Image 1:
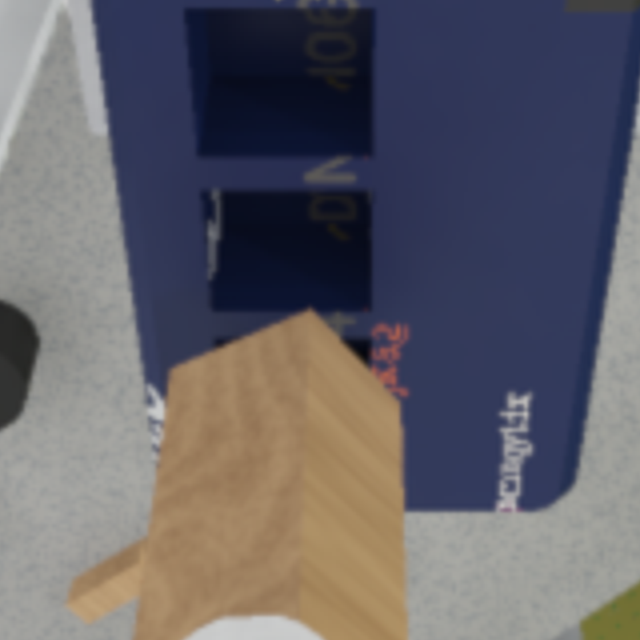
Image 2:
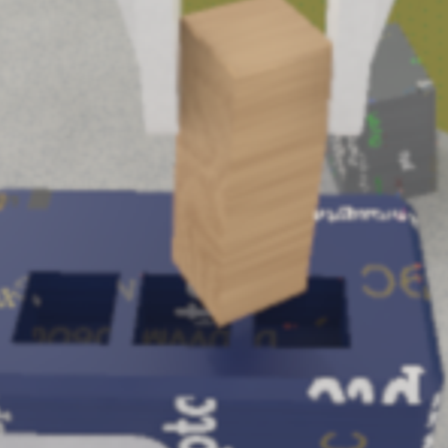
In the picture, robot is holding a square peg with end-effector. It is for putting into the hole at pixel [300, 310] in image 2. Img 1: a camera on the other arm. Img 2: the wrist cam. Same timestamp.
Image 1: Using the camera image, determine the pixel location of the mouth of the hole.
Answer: (294, 391)
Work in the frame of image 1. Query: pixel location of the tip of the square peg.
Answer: (287, 382)
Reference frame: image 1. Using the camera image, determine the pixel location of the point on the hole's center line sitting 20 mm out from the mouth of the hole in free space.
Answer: (283, 629)
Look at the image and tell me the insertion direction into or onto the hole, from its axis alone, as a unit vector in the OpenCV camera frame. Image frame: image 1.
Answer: [0.00, -0.59, 0.80]
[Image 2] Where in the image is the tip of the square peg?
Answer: (237, 276)
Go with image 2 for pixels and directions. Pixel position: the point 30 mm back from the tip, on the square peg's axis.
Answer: (254, 72)
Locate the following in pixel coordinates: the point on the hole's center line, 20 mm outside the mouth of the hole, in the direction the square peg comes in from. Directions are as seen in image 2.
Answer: (308, 190)
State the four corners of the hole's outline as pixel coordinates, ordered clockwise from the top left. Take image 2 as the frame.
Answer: (253, 274), (345, 276), (351, 349), (252, 347)
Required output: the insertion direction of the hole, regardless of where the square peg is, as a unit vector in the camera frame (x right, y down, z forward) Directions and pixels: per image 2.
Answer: [-0.01, 0.79, 0.61]
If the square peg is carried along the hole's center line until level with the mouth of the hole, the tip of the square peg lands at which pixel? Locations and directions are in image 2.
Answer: (237, 310)
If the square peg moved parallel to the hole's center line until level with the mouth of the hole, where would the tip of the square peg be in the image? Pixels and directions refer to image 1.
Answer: (290, 319)
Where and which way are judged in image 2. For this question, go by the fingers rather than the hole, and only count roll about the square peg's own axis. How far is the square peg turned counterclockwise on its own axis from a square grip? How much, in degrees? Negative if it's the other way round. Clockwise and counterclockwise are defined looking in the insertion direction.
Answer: 31
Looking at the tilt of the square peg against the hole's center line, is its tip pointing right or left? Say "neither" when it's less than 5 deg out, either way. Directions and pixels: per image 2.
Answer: neither
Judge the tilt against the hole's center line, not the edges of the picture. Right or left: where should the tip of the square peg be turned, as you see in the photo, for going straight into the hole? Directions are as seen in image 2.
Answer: right
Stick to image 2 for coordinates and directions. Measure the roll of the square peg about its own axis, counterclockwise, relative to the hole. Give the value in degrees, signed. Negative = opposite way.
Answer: 32
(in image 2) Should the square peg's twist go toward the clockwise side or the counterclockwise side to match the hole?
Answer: clockwise
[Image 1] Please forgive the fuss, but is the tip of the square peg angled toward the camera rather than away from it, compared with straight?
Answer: Yes
